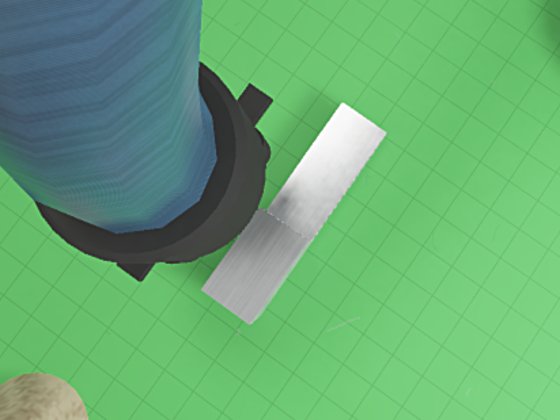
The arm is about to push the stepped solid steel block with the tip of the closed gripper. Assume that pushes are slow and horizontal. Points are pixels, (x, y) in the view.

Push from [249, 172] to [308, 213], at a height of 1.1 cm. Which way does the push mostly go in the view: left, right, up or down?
right

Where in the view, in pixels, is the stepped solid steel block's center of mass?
[283, 232]

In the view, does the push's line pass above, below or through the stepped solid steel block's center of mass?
Above it

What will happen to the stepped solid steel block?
It slides, and turns clockwise by about 25° (seen from above).
